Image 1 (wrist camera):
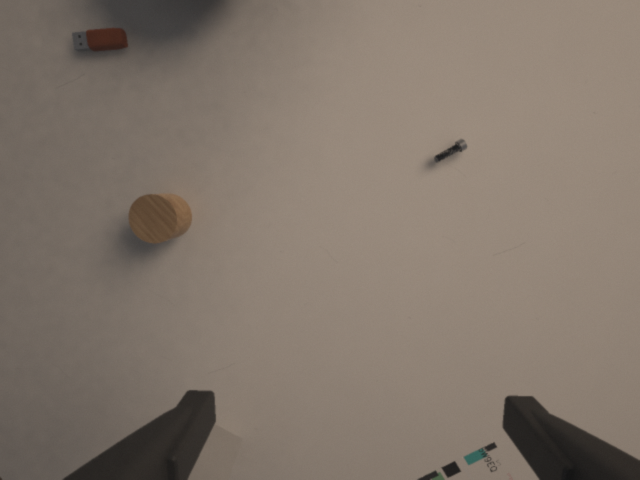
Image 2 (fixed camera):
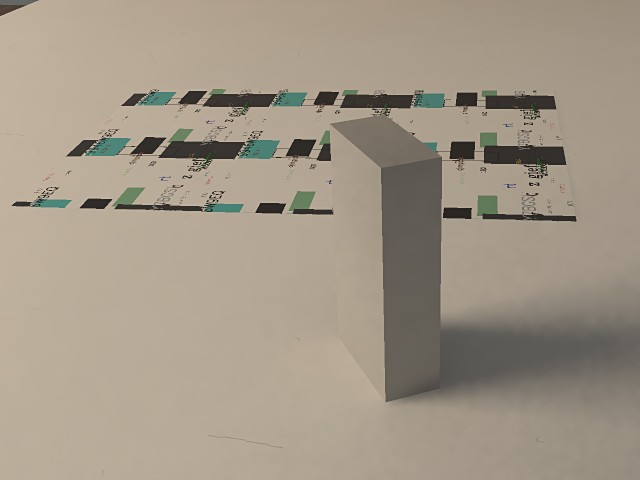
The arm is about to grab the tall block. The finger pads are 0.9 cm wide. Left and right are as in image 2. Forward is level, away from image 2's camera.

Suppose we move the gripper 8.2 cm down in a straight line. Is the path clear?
Yes.
